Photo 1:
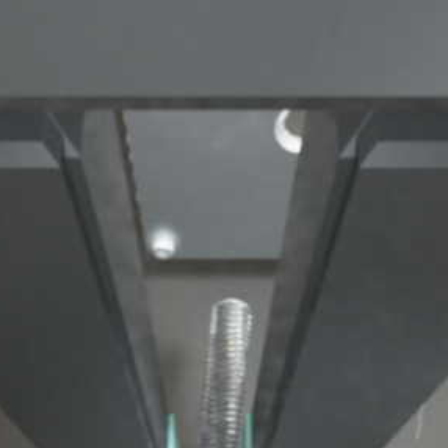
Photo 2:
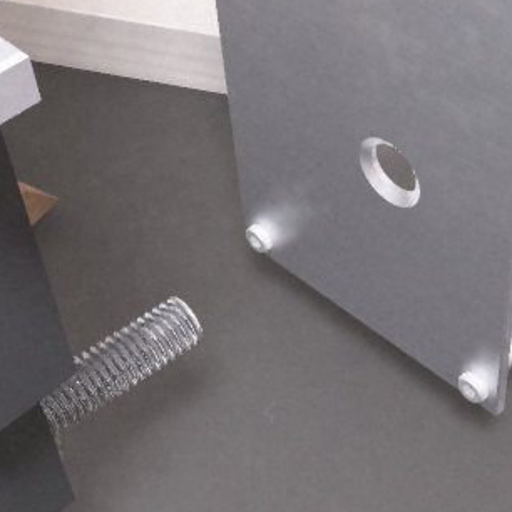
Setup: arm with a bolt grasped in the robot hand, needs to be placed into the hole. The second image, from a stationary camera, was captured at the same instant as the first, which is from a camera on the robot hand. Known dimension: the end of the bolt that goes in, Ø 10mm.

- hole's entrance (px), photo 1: (305, 127)
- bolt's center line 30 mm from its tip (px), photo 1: (220, 420)
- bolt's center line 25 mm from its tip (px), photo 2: (65, 397)
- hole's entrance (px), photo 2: (388, 172)
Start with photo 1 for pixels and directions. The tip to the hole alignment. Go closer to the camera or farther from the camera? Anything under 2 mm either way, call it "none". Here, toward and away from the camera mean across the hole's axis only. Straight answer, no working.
closer
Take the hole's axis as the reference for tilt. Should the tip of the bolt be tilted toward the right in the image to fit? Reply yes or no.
no
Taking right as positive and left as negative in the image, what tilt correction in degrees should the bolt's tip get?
-6°
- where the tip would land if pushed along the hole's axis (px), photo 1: (230, 196)
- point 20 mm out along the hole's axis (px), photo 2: (308, 235)
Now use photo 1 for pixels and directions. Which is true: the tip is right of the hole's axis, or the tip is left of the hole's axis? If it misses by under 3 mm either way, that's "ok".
left
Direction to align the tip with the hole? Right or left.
right
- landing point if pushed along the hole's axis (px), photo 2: (325, 212)
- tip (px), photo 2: (187, 318)
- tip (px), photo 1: (232, 310)
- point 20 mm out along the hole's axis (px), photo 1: (310, 196)
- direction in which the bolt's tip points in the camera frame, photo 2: [0.72, -0.49, 0.48]
